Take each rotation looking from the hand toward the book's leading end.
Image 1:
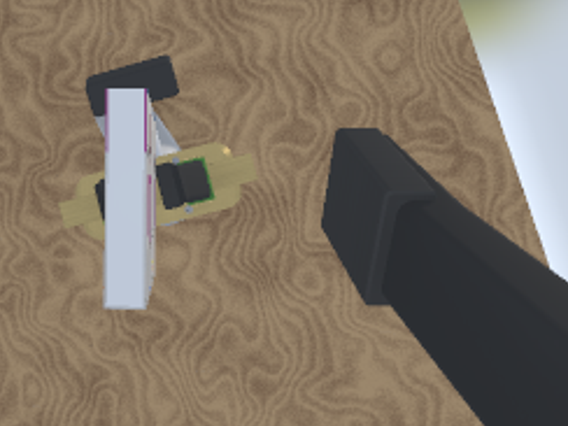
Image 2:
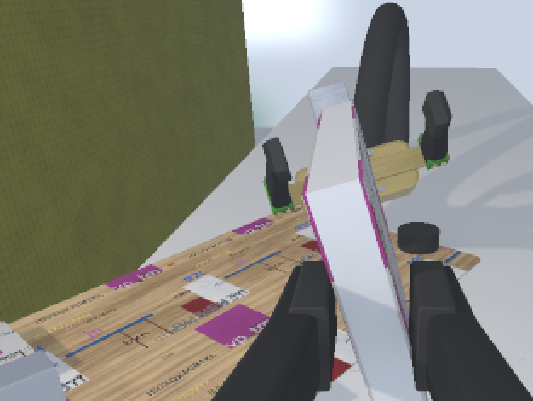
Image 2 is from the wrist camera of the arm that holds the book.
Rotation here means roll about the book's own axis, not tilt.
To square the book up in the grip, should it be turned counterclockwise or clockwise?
Clockwise
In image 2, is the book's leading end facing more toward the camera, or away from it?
Away
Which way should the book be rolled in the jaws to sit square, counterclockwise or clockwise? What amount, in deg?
15° clockwise
